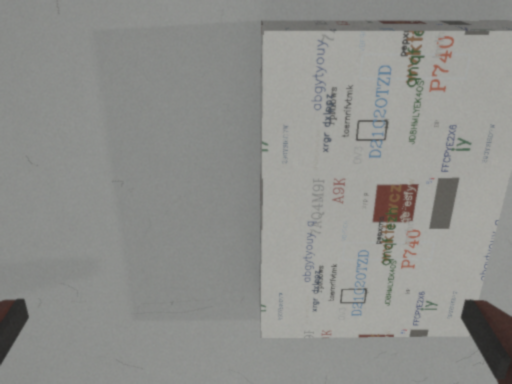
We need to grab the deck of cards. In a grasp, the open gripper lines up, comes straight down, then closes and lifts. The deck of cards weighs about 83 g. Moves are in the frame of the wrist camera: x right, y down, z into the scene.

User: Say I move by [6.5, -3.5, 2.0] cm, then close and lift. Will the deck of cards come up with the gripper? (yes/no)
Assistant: no
